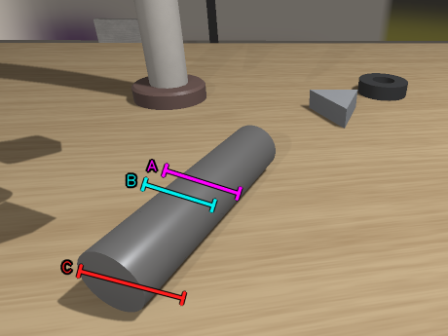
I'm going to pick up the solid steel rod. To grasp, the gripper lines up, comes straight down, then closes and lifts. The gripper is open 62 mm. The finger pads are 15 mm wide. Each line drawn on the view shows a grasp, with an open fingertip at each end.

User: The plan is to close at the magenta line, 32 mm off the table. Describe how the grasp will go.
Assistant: It slips out of the fingers as they lift.
